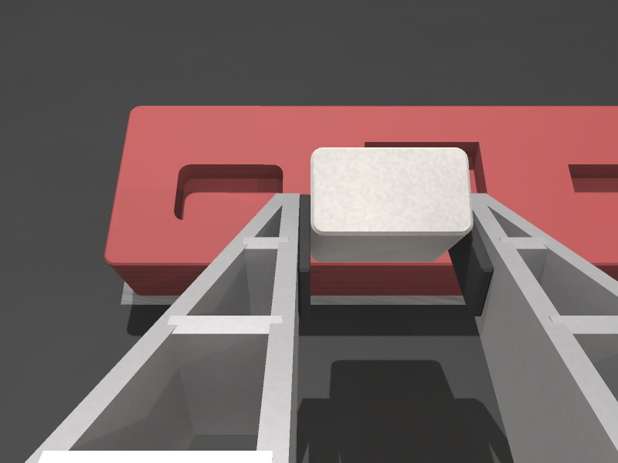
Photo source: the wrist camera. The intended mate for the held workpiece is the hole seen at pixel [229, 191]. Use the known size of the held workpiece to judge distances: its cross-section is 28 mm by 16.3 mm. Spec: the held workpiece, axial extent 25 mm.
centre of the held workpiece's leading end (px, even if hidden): (374, 226)
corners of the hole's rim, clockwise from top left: (179, 164), (283, 164), (281, 220), (172, 220)
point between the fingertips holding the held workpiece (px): (379, 216)
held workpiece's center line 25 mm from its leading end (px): (391, 189)
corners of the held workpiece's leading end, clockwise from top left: (313, 193), (433, 193), (437, 260), (313, 260)
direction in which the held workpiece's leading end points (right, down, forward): [0.00, 0.25, 0.97]
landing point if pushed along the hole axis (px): (364, 264)
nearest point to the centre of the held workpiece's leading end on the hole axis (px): (216, 144)

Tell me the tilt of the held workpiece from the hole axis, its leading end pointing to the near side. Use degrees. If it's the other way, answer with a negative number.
-11

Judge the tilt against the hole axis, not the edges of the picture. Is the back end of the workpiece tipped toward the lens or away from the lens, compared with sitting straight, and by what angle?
Toward the lens, 11°

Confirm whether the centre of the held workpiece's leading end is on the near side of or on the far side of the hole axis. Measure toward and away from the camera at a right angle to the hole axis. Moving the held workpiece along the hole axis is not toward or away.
near side
